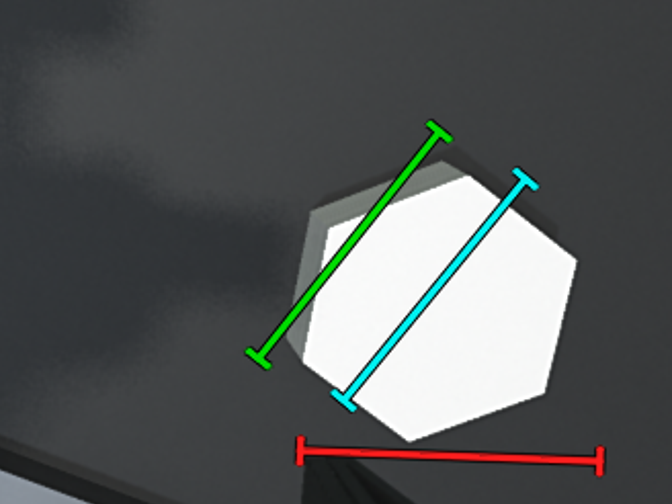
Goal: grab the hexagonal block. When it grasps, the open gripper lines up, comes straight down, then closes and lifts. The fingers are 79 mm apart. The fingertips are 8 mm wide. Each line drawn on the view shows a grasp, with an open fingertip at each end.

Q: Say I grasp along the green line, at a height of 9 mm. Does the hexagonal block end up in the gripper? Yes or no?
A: No
